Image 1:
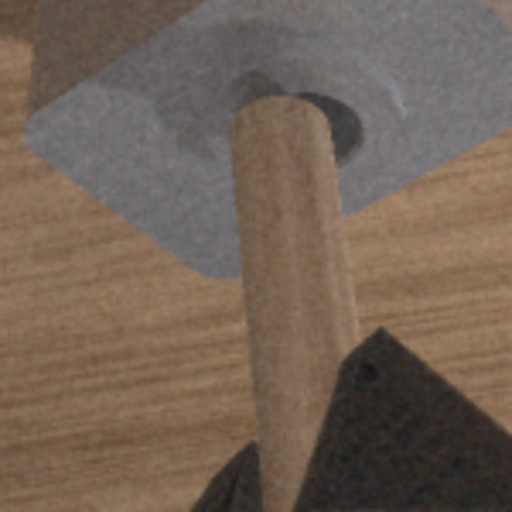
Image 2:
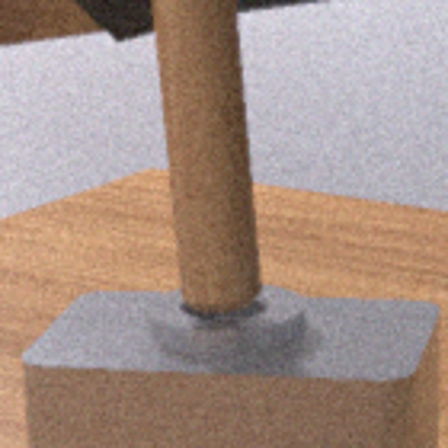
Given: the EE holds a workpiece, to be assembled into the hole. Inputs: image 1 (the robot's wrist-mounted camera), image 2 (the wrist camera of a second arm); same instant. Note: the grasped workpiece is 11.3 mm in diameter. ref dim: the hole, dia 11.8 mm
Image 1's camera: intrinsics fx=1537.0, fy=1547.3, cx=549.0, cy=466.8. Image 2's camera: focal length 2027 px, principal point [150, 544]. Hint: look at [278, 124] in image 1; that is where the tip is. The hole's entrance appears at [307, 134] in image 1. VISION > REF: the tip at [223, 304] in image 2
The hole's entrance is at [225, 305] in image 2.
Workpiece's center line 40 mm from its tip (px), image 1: [312, 408]
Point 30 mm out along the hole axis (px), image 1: [311, 340]
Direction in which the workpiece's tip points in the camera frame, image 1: [-0.18, -0.82, 0.55]
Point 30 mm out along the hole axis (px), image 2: [219, 93]
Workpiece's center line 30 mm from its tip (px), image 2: [202, 87]
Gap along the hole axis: 1 mm
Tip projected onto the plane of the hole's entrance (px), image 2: [223, 315]
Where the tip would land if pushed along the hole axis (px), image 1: [278, 115]

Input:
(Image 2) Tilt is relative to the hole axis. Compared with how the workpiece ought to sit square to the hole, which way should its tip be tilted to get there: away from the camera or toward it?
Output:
Away from the camera

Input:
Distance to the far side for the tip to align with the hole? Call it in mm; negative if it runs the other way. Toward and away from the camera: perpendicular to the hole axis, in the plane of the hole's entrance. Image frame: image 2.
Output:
4

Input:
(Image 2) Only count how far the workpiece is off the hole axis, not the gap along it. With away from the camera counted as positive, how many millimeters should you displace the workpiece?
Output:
4 mm

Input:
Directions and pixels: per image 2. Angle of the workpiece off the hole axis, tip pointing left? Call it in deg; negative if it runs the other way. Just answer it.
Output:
-4

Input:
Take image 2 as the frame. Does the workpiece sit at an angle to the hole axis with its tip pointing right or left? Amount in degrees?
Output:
Right, 4°

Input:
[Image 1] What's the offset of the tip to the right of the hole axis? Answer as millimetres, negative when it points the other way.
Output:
-3
